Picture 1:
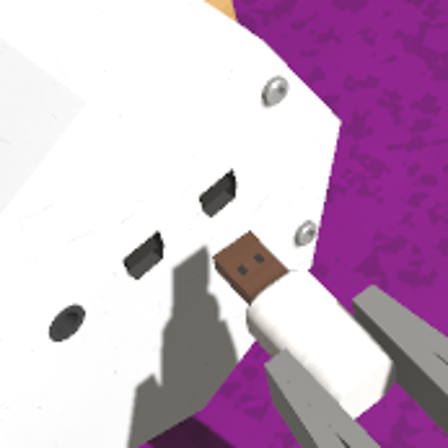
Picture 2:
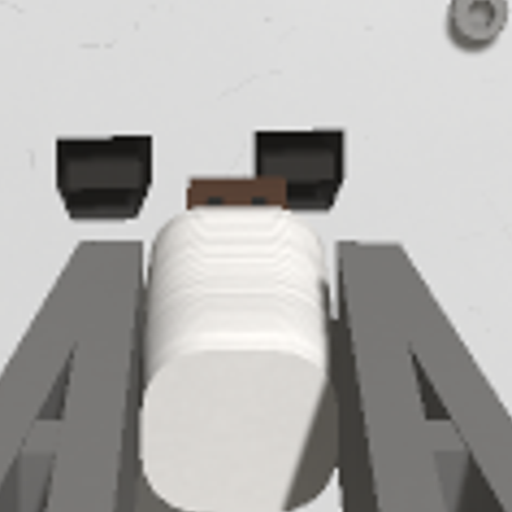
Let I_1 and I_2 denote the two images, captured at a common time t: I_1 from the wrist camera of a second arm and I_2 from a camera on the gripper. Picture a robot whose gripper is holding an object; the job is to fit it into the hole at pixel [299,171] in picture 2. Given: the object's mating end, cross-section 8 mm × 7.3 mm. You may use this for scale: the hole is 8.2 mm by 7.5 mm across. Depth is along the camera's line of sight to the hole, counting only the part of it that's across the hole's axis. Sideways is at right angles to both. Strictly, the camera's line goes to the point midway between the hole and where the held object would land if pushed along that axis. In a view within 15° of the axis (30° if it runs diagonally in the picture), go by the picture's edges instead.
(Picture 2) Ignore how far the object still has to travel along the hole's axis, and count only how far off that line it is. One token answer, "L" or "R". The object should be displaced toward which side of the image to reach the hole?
R
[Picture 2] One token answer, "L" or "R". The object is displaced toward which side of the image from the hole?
L
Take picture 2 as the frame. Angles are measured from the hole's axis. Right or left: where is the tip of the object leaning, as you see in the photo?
right
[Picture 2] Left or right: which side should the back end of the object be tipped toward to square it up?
Right
